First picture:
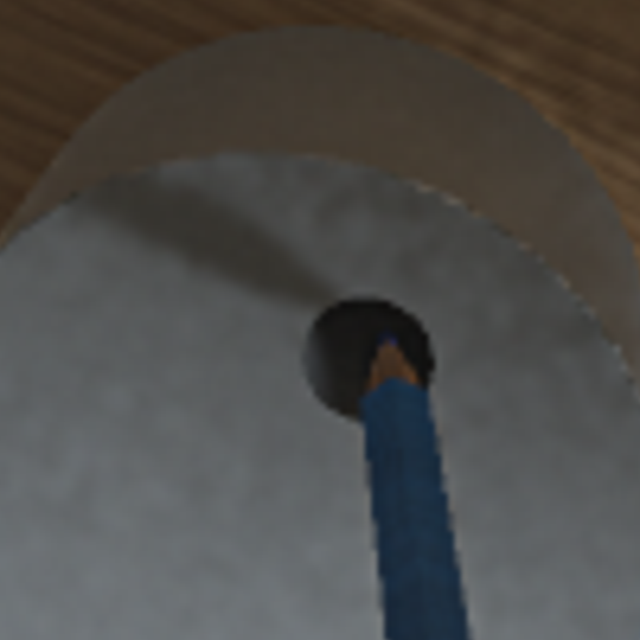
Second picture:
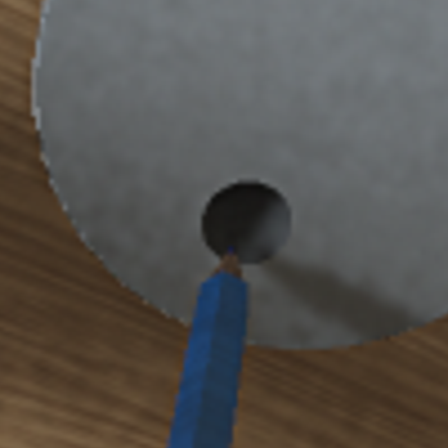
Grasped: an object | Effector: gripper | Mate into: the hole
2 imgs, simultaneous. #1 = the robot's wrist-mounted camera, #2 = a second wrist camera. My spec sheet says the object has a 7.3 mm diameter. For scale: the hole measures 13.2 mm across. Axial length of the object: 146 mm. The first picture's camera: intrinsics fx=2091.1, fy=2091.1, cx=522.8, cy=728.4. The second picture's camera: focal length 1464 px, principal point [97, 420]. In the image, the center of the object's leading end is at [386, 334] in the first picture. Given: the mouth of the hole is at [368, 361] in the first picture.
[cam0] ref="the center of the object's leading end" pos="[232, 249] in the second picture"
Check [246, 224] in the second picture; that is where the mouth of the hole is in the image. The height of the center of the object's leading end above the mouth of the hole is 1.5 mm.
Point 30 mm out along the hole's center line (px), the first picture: [341, 487]
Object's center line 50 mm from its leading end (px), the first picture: [422, 594]
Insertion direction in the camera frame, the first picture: [0.01, -0.52, 0.86]
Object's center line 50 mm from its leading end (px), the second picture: [206, 404]
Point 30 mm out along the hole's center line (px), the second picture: [263, 318]
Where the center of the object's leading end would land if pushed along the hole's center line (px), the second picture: [231, 245]
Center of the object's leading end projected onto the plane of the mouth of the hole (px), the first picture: [387, 329]

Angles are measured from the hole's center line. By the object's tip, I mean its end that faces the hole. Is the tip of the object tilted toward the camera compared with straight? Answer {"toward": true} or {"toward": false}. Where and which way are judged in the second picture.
{"toward": false}

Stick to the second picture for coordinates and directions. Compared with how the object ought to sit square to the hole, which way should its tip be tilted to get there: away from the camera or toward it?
Toward it

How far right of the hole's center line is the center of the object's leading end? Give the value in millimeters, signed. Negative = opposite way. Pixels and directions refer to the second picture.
-2.7

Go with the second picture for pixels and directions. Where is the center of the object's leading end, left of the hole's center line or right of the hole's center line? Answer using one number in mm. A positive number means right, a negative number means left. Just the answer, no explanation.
-2.7

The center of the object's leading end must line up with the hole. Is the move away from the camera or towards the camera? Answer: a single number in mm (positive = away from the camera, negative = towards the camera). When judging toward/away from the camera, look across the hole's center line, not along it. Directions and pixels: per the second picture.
-2.9

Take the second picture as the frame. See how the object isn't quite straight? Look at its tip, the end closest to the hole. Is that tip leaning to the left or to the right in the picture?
Right

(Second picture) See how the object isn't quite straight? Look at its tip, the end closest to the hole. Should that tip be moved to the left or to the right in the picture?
Left
